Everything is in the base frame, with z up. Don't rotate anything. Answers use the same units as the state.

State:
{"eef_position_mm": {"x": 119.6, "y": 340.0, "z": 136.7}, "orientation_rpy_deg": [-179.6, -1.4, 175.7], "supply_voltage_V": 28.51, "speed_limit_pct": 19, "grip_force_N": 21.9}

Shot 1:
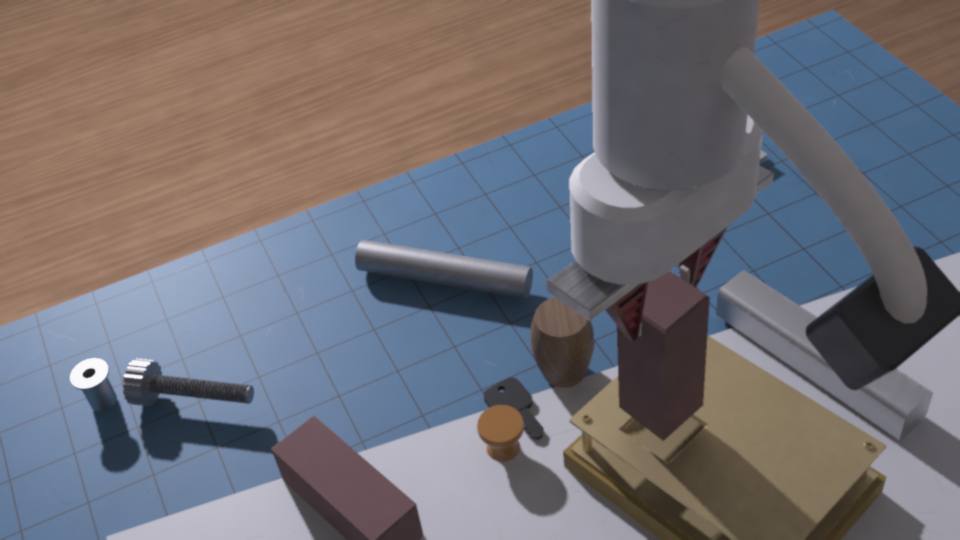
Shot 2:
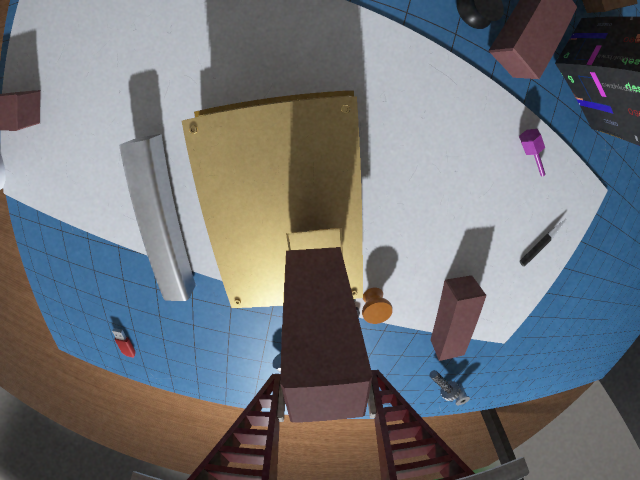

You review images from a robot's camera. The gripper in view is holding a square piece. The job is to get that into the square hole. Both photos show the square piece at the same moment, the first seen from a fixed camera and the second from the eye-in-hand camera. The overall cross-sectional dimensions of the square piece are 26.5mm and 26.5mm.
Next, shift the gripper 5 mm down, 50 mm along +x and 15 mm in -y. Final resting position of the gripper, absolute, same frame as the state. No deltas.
{"x": 169.6, "y": 325.0, "z": 131.7}

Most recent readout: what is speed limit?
19%

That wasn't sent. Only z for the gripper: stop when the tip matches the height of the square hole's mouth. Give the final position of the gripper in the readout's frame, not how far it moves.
{"x": 119.6, "y": 340.0, "z": 126.5}
